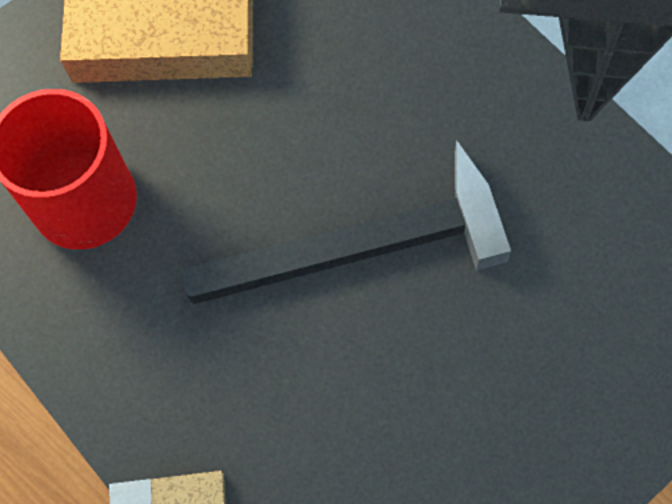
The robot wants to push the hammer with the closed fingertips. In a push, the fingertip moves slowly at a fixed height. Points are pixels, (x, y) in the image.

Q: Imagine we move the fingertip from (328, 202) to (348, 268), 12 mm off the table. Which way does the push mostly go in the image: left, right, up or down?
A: down

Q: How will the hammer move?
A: It slides, and turns counterclockwise by about 20° (seen from above).
